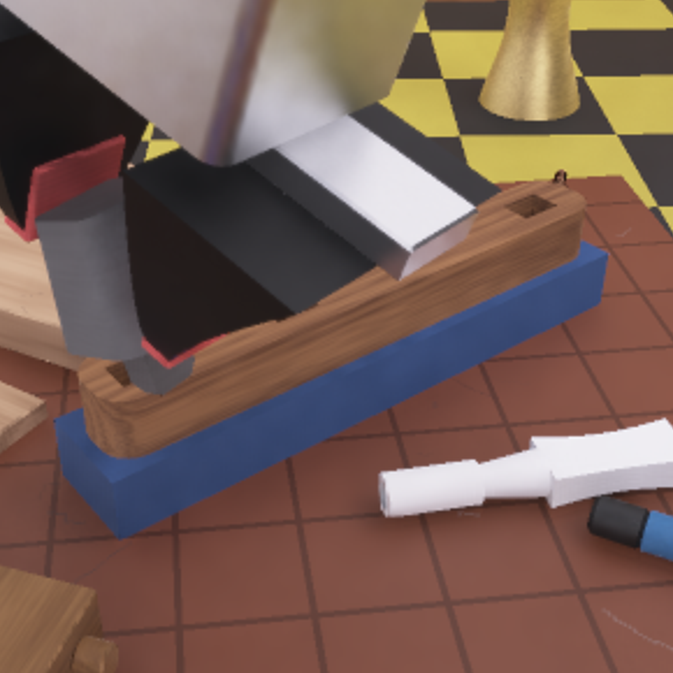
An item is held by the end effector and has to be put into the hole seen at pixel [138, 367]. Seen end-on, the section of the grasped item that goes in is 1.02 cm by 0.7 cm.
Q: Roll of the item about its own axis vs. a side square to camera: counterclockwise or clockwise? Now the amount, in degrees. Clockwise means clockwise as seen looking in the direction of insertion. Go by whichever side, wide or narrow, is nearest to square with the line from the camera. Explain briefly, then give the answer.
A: Across its tip, its midline runs from [154, 394] to [182, 373]
Square to the camera, that would run from [149, 391] to [187, 376]
So it's rolled about 33° counterclockwise
Answer: 33° counterclockwise
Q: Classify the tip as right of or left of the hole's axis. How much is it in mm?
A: 5.6 mm right
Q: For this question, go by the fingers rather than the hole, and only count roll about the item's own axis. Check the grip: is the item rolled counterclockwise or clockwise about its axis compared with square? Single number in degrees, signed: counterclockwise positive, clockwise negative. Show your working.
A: Across its tip, its midline runs from [154, 394] to [182, 373]
Square in the fingers, that would run from [153, 393] to [183, 373]
So it's rolled about 2° counterclockwise
Answer: 2
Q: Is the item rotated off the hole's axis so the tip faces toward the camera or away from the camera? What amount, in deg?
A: 13° toward
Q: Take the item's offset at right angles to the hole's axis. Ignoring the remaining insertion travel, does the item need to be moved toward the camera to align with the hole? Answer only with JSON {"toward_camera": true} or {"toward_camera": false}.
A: {"toward_camera": false}
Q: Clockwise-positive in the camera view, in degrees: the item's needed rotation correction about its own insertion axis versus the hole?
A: 13°
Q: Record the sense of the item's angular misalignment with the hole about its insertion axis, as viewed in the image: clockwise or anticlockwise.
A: anticlockwise
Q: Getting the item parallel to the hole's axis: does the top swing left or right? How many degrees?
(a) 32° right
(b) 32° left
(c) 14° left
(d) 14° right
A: d
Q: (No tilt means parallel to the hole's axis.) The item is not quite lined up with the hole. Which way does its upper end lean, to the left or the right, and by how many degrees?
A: To the left, 14°
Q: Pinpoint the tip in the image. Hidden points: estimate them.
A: [168, 383]
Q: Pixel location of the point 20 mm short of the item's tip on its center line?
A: [130, 287]
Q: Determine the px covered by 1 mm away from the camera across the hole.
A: 2.7
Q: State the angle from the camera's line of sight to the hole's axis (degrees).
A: 55
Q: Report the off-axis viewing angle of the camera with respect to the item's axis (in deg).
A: 67
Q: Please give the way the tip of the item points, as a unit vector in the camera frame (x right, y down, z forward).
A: [0.30, 0.87, 0.39]
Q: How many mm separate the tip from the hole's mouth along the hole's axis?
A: 14.3 mm
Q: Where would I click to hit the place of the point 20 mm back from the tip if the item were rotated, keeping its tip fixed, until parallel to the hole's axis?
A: [159, 291]
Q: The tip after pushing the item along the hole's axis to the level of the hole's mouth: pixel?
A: [174, 443]
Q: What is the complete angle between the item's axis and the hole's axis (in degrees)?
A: 19
